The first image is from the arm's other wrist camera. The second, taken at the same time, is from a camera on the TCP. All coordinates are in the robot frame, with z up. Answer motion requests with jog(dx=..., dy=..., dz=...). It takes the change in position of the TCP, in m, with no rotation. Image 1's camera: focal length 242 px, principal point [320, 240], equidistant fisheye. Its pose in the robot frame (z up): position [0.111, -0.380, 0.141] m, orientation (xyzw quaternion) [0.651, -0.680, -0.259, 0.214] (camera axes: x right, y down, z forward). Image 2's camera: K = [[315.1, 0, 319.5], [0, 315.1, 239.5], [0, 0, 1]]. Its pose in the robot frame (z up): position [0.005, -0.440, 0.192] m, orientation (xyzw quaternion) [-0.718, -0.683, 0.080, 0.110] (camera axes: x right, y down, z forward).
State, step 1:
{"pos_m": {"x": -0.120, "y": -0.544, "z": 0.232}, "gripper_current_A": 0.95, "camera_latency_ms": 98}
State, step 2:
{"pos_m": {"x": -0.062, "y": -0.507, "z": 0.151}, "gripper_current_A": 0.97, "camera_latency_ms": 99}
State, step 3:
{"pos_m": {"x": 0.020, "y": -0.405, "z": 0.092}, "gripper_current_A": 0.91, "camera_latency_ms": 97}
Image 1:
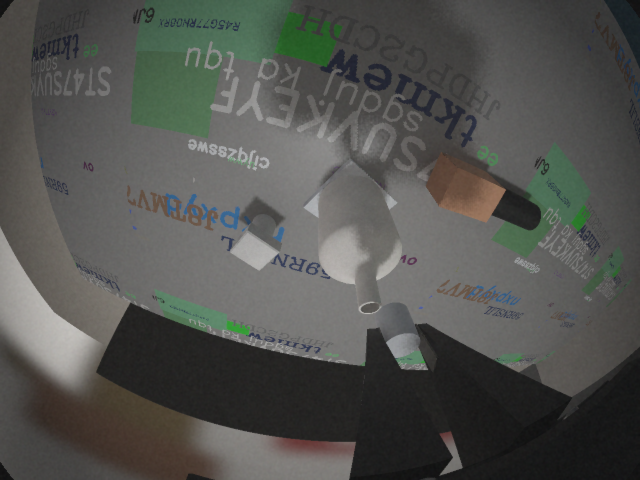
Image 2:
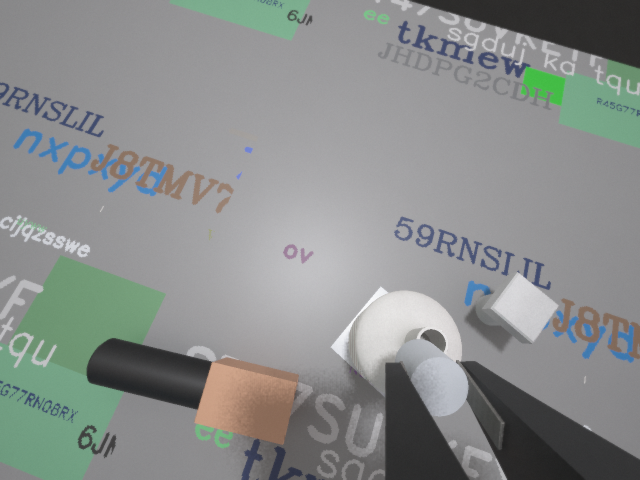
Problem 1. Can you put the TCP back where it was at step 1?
jog(dx=-0.140, dy=-0.139, dz=0.140)

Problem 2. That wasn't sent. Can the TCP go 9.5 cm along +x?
jog(dx=0.095, dy=0.000, dz=0.000)
